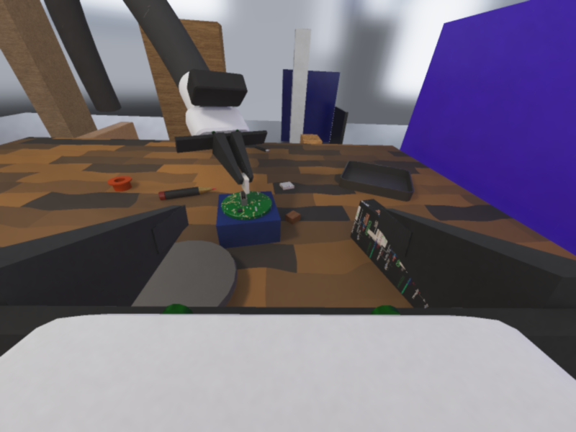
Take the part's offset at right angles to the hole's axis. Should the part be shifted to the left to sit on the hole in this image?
Yes

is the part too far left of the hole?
no

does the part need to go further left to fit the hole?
yes
